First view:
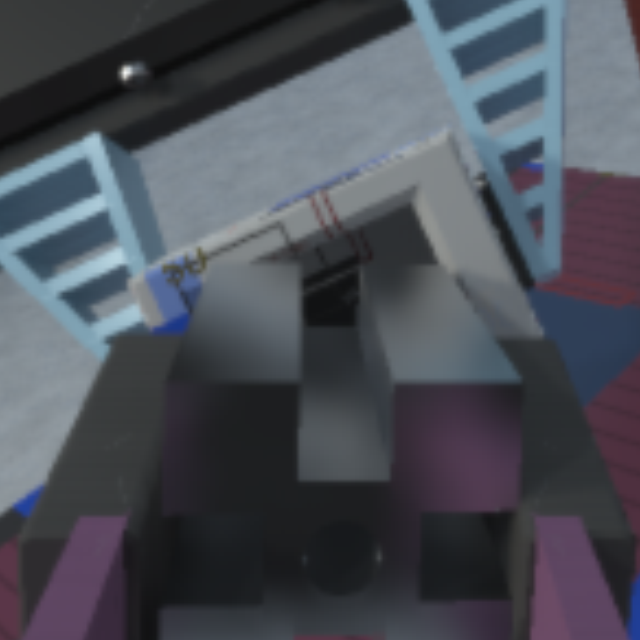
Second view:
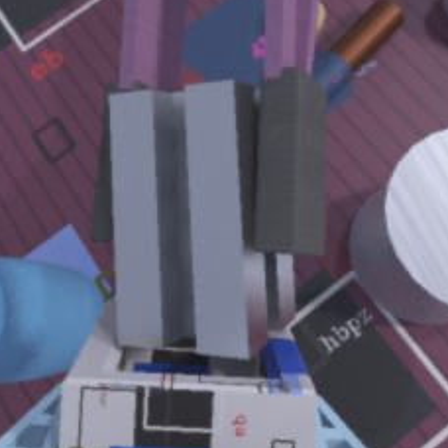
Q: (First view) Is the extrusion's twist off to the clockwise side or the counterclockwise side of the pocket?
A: clockwise
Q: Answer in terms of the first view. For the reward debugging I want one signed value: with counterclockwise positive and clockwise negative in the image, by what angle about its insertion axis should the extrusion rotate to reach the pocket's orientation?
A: 26°
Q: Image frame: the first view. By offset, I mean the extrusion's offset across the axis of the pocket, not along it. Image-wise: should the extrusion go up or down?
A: Up
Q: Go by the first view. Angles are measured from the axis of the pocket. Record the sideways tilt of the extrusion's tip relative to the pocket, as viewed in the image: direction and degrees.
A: Left, 7°
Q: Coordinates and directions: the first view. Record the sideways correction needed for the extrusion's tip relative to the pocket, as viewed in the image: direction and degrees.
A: Right, 7°
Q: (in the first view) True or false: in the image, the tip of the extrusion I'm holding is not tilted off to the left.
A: False
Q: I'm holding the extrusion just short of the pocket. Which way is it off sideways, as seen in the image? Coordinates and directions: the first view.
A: Left.
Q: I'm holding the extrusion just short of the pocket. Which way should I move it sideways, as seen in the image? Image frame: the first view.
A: Right.
